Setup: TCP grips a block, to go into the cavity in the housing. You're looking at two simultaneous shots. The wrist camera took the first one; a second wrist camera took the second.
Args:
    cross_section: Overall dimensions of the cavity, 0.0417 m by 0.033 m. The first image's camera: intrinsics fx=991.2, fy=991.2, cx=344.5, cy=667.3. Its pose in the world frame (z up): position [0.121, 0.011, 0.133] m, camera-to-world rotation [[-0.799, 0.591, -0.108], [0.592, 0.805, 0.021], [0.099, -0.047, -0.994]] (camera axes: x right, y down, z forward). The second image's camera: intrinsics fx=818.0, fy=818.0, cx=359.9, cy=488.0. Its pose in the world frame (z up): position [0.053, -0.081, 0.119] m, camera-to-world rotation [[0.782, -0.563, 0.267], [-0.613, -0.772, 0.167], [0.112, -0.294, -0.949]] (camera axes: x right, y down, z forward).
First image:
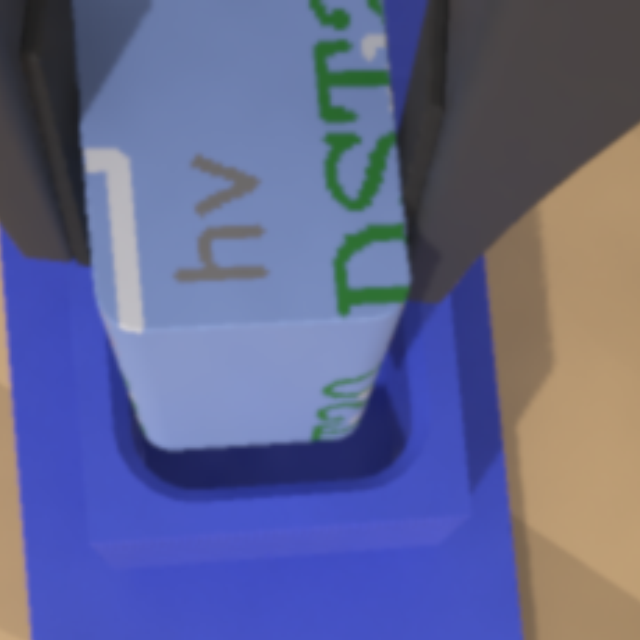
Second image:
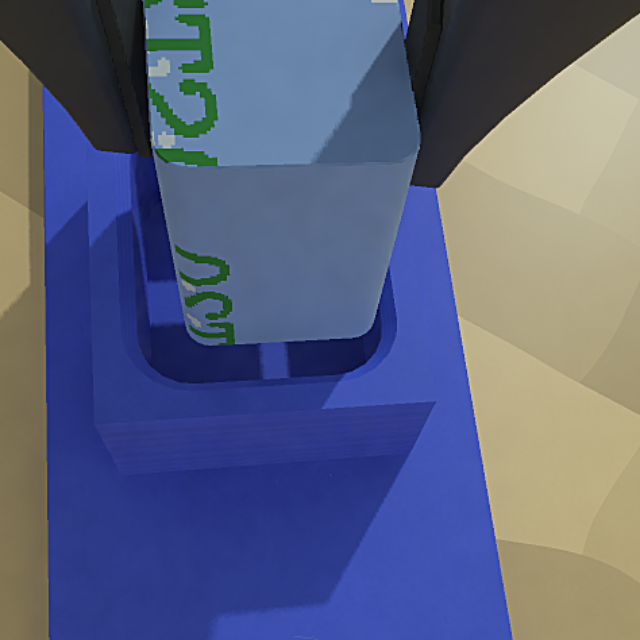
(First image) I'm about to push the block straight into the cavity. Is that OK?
Yes. It's lined up and straight, so guide it straight in.
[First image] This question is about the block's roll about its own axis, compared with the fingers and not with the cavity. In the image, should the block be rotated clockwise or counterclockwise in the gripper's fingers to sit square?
clockwise
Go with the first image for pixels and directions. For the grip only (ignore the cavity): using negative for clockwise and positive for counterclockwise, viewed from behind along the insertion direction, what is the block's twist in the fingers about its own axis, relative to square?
9°
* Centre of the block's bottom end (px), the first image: (241, 299)
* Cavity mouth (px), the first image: (263, 303)
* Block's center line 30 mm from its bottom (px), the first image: (240, 152)
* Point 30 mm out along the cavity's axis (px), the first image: (269, 159)
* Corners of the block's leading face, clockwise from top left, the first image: (118, 159), (336, 152), (363, 437), (143, 451)
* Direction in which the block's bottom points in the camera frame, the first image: [-0.10, 0.05, 0.99]
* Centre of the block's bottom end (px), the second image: (272, 231)
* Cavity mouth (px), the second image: (253, 235)
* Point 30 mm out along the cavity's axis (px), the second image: (250, 65)
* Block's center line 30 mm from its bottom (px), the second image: (275, 58)
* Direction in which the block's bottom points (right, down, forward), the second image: [-0.11, 0.29, 0.95]
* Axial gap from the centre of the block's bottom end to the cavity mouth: 1.0 mm
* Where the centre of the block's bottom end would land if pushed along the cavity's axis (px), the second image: (272, 236)
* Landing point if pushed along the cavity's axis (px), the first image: (241, 303)
